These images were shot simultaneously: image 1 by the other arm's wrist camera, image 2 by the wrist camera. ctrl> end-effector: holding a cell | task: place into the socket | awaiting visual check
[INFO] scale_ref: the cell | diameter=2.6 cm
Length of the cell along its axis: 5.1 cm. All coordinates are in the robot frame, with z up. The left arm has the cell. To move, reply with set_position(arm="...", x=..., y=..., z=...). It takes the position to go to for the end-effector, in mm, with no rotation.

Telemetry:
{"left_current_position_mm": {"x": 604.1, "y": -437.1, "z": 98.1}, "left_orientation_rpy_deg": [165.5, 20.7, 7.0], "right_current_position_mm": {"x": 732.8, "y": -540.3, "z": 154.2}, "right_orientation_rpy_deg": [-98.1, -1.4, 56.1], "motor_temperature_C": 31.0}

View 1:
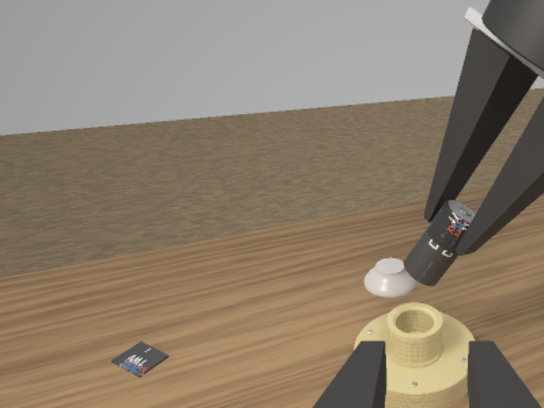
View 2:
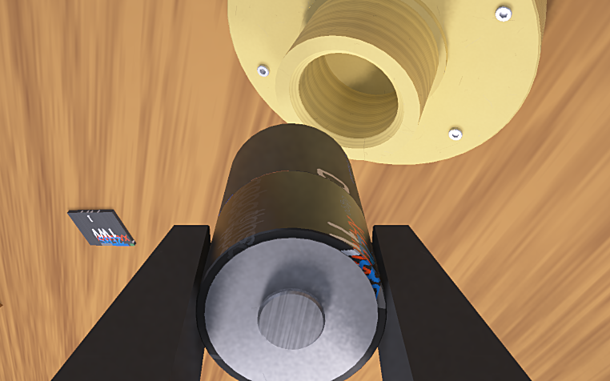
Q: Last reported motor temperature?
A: 31.0 C
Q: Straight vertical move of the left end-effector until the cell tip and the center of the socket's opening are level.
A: set_position(arm="left", x=604.1, y=-437.1, z=61.7)
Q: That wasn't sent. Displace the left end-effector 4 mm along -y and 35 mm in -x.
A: set_position(arm="left", x=569.1, y=-441.1, z=98.1)
